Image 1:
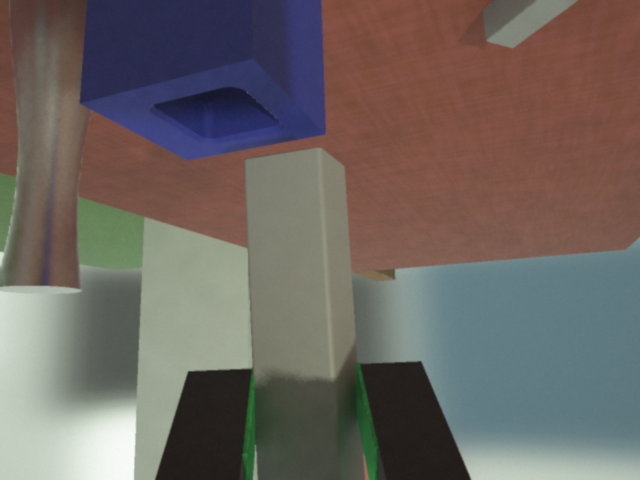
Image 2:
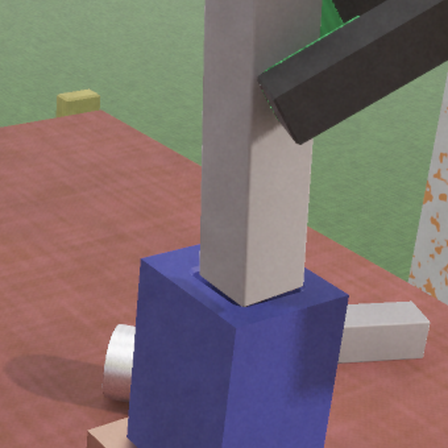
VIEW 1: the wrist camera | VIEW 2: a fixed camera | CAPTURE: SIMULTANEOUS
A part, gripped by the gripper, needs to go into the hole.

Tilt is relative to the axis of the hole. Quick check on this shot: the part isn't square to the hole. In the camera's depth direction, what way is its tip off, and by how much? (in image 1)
Toward the camera, 4.7°

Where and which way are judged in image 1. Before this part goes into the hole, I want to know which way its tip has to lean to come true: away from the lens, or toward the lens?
Away from the lens

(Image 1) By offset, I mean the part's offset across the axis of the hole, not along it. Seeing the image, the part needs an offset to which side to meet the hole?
The left

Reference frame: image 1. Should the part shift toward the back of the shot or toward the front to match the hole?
Toward the front

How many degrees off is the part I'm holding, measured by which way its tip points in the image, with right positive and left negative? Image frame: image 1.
-2.3°

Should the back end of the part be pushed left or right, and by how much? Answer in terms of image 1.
Left, 2.3°
